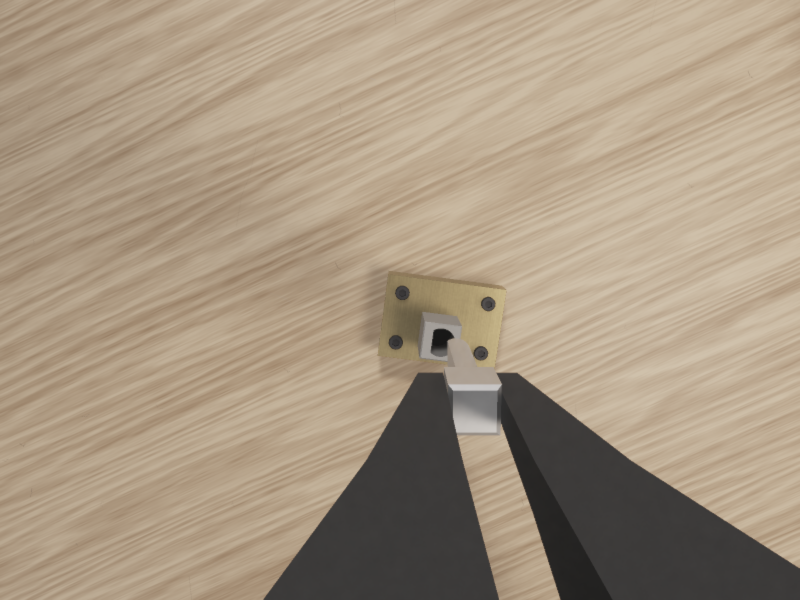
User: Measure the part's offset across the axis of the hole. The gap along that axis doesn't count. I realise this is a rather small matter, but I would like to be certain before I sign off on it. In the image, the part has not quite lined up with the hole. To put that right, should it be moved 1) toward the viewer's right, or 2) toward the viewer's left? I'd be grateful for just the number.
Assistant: 2
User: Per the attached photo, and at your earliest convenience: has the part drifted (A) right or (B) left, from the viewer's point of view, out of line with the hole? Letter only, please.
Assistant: A
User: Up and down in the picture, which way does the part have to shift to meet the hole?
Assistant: Down
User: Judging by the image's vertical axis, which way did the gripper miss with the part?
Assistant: Up
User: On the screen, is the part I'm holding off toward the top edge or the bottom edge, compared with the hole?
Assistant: top
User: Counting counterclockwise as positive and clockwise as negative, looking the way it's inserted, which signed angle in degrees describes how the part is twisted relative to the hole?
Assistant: 8°
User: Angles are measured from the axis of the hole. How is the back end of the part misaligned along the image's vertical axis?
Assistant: Tilted down
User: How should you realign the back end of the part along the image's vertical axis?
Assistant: Tilt it up
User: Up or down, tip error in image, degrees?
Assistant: Up 3°
